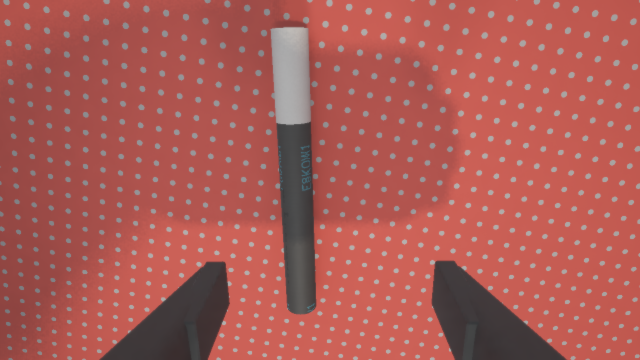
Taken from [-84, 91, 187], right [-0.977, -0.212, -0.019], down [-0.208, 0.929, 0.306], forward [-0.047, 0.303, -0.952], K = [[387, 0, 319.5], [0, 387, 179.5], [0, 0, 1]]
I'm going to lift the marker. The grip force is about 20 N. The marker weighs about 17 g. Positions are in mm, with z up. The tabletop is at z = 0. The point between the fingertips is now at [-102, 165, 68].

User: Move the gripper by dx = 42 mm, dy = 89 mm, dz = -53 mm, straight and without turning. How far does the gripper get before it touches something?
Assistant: All the way

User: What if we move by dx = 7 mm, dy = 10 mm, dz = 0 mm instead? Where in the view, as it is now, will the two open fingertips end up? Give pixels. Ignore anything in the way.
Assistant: [205, 302] and [405, 302]

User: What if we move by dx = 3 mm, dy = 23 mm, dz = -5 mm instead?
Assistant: [216, 325] and [403, 325]

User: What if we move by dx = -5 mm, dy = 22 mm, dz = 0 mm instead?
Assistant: [234, 335] and [429, 335]
